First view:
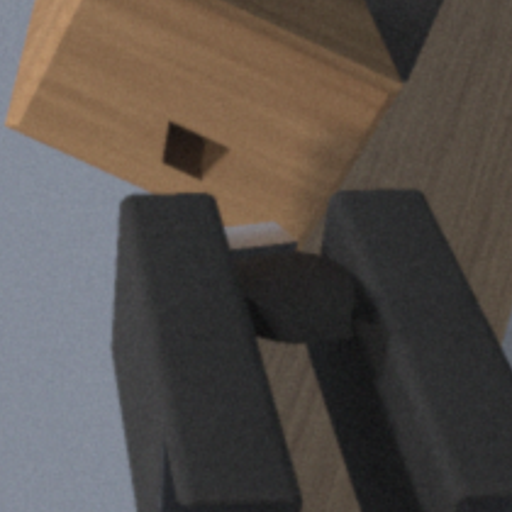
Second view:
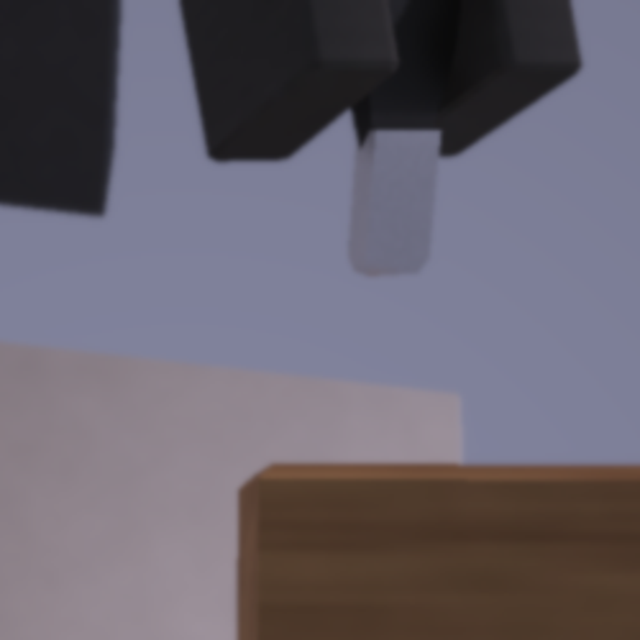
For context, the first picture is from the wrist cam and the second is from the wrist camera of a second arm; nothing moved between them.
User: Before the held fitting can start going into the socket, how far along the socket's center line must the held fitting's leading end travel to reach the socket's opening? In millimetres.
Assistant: 19 mm
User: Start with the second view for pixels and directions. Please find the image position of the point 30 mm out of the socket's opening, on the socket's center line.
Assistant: (437, 151)
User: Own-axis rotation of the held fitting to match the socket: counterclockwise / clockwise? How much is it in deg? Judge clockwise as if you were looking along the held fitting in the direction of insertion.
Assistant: Clockwise, 32 degrees
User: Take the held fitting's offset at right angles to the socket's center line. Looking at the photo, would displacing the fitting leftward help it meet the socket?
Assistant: No
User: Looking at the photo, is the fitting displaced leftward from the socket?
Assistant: Yes
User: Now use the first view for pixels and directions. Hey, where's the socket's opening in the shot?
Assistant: (192, 154)
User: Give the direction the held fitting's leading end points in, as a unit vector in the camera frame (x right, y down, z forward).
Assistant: [0.00, -0.13, 0.99]
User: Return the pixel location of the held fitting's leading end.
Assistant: (238, 243)
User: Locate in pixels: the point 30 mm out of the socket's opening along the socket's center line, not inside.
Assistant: (201, 270)
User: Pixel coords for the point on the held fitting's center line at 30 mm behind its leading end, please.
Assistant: (300, 307)
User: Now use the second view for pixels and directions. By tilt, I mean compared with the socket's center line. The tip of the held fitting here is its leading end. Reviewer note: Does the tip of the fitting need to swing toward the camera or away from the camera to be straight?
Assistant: The tip needs to swing 17° toward the camera.
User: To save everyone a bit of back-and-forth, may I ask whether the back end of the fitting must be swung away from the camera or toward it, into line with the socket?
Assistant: Away
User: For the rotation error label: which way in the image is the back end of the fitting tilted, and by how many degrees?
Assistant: Right, 4°
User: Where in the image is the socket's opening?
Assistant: (430, 473)
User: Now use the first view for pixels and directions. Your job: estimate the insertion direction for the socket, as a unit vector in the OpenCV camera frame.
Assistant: [0.11, -0.40, 0.91]
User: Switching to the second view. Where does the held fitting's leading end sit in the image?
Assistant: (381, 272)
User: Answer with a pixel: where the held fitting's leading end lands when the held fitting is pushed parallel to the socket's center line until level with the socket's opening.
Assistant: (377, 473)
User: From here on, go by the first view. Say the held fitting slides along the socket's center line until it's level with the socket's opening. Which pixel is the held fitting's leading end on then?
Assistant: (229, 173)
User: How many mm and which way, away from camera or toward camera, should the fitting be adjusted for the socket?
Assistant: 3 mm toward the camera.
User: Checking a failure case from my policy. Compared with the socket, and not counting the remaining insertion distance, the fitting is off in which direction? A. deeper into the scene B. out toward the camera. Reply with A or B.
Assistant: A
